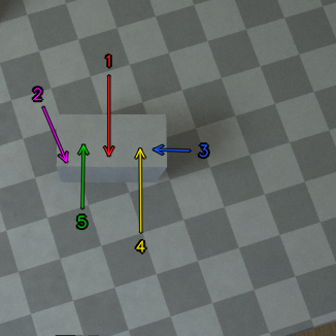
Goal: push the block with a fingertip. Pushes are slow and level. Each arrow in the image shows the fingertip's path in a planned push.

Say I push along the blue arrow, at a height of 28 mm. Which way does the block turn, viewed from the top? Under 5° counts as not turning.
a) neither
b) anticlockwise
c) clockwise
a

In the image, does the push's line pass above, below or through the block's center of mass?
Through it

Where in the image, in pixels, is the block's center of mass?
(109, 150)

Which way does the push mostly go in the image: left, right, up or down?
left

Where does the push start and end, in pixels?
From (189, 150) to (154, 149)
